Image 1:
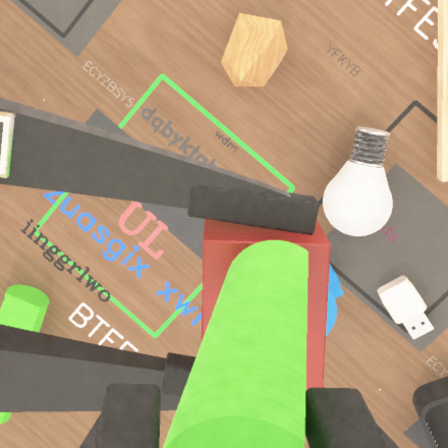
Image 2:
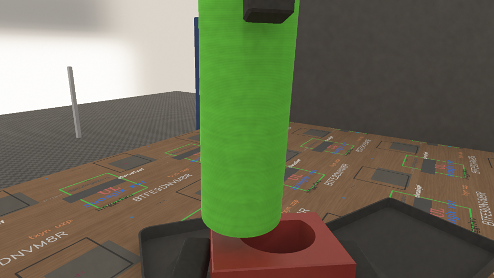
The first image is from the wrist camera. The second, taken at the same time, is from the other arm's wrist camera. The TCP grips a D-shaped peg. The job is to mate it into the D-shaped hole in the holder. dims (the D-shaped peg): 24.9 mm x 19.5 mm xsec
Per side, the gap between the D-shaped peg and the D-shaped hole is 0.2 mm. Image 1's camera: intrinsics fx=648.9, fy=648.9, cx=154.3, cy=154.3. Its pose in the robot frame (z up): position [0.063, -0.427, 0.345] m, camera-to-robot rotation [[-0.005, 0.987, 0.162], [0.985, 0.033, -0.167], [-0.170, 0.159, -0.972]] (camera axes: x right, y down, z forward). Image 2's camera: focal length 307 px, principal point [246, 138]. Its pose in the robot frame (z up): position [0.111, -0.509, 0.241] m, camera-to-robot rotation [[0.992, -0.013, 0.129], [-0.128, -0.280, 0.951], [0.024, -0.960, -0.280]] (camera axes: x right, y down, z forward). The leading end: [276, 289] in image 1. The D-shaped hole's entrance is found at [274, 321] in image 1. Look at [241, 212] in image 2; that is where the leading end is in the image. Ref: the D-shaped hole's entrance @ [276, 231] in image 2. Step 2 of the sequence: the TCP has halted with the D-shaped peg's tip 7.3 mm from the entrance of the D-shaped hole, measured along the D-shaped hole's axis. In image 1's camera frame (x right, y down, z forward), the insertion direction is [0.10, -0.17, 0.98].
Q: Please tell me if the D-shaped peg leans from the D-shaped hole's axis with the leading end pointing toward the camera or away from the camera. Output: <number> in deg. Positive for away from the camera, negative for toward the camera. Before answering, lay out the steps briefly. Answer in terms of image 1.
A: If it were straight, the D-shaped peg would be seen about 22° from end-on
It's seen about 21° from end-on
Its back end leans 22 - 21 = 1° toward the camera, so its leading end points away from the camera
So: +1

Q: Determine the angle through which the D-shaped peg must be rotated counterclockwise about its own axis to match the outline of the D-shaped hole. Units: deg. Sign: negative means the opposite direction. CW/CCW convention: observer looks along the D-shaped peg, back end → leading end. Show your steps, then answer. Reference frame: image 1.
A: Across its leading end, its midline runs from [236, 285] to [317, 293]
Matched to the D-shaped hole, that would run from [236, 285] to [317, 293]
So it's rolled about 0°
So: 0

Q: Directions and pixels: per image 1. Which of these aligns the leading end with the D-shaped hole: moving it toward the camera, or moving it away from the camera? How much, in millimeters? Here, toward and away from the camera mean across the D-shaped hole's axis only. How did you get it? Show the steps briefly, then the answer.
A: Image 1: leading end at [276, 289], D-shaped hole at [274, 321]
Image 2: leading end at [241, 212], D-shaped hole at [276, 231]
Let g be the gap along the axis, d the offset away from image 1's camera, and s the offset to the right in image 1
s ≈ 2.2 mm
In image 1 it looks -7.4 mm out along the axis: 0.41 g + 0.91 d - 0.01 s = -7.4
In image 2 it looks 4.9 mm out along the axis: 0.88 g + 0.22 d + 0.42 s = 4.9
Solving: g = 7.4 mm, d = -11.4 mm
So: away, 11.4 mm

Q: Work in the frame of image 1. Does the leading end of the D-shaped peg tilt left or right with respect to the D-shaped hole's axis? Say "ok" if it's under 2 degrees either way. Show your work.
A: Leading end at [276, 289]
50 mm back along its center line: [261, 395]
If it were straight, that would be at [302, 400]
The difference has a component of 39.4 px left
At about 5.96 px/mm, that's 39.4 / 5.96 = 6.6 mm
Its back end leans asin(6.6 / 50) = 8° that way, so its leading end points right
So: right
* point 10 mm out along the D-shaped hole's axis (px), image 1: [277, 339]
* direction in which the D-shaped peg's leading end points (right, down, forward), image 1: [0.23, -0.16, 0.96]
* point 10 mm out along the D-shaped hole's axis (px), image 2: [277, 202]
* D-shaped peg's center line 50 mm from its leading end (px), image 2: [247, 47]
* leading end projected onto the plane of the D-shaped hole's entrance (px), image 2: [240, 233]
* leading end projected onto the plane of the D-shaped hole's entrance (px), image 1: [274, 278]

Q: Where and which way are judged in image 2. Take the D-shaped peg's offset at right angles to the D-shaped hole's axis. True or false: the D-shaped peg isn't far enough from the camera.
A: True
